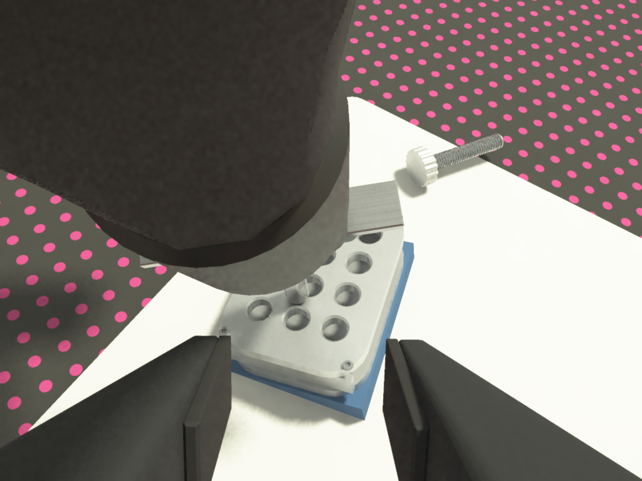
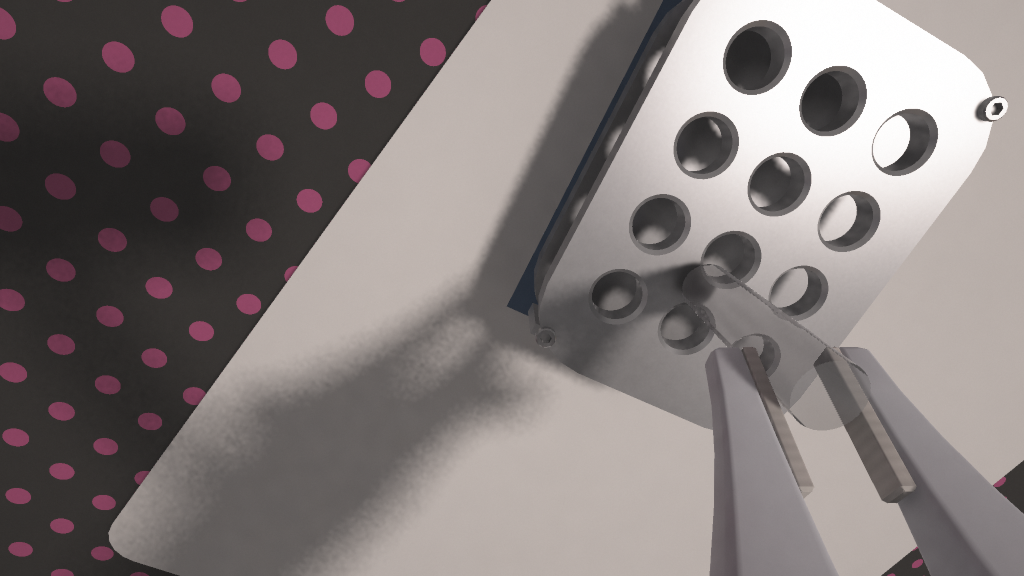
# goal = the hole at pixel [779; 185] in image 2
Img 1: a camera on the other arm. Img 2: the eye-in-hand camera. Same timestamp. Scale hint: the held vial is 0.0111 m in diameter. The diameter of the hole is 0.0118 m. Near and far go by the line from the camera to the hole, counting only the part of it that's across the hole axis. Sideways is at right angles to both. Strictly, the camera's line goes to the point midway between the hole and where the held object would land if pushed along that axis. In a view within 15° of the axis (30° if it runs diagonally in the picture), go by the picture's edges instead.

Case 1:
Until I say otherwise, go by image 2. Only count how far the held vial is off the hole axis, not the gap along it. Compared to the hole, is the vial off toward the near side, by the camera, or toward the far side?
Toward the near side, 2.6 mm.
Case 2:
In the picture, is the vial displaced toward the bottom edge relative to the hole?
Yes
